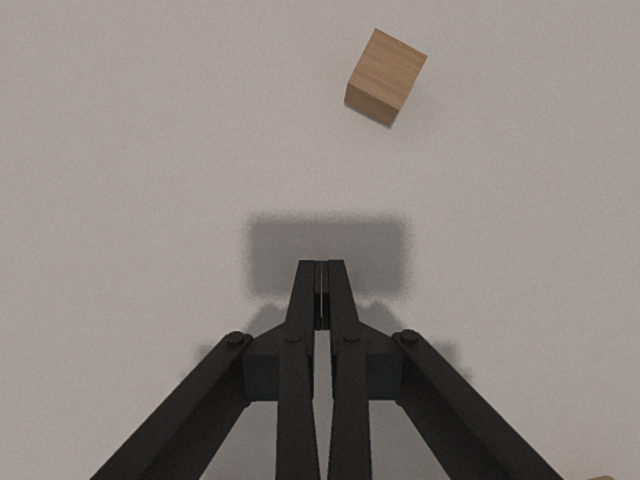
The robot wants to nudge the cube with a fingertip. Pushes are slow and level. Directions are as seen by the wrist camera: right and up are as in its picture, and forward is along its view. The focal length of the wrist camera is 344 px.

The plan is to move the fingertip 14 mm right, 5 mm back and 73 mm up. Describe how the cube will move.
It slides, and turns clockwise by about 20° (seen from above).

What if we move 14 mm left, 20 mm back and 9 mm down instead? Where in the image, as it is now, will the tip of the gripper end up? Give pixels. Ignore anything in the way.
(280, 310)

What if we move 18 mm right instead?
(366, 277)
